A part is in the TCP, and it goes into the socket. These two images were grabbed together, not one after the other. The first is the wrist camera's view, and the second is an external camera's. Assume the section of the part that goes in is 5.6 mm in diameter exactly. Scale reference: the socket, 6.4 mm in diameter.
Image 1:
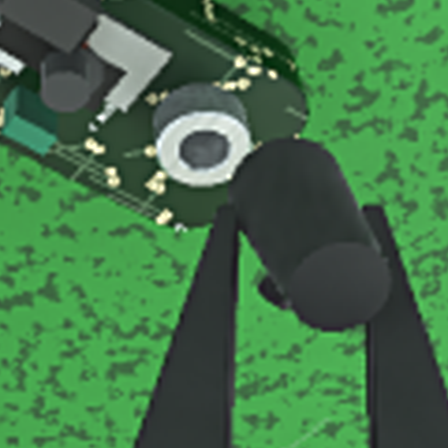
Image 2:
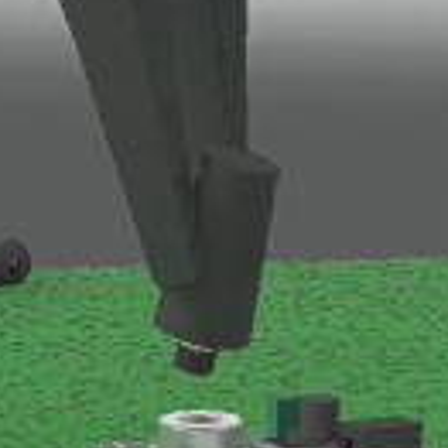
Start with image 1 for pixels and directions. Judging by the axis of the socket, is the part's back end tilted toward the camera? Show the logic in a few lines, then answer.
Tip at (276, 173)
20 mm back along its center line: (317, 248)
If it were straight, that would be at (305, 293)
The difference has a component of 36.2 px toward the camera
At about 6.75 px/mm, that's 36.2 / 6.75 = 5.4 mm
Its back end leans asin(5.4 / 20) = 16° that way, so its tip points away from the camera
Answer: yes

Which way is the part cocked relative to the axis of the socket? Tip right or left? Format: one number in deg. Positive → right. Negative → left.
-6

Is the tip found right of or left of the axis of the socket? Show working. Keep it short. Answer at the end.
Tip at (276, 173), socket at (204, 151)
Gap along the axis ≈ 8.6 mm
Pushed straight in, it lands at (265, 129)
Its miss has a component of 64.7 px right
Scale that way ≈ 8.17 px/mm
Offset = 64.7 / 8.17 = 7.9 mm
Answer: right

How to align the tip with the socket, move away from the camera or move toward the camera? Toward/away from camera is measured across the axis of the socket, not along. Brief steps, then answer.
Image 1: tip at (276, 173), socket at (204, 151)
Image 2: tip at (193, 367), socket at (200, 418)
Let g be the gap along the axis, d the offset away from image 1's camera, and s the offset to the right in image 1
s ≈ 7.9 mm
In image 1 it looks 3.8 mm out along the axis: 0.63 g + 0.78 d - 0.04 s = 3.8
In image 2 it looks 6.8 mm out along the axis: 0.98 g + 0.07 d - 0.19 s = 6.8
Solving: g = 8.6 mm, d = -1.7 mm
Answer: away
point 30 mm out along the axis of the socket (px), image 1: (233, 328)
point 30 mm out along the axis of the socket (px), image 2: (201, 199)
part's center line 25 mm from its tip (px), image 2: (236, 187)
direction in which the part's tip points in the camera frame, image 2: [-0.25, 0.85, 0.46]
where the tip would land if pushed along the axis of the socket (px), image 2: (193, 430)

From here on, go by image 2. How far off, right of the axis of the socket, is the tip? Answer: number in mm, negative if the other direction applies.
-1.0

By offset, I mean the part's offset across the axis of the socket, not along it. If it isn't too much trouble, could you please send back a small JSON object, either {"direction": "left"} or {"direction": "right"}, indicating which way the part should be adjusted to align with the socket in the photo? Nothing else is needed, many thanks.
{"direction": "right"}

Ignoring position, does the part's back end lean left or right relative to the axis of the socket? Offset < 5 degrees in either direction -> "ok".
right

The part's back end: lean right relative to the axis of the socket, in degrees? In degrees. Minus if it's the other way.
13
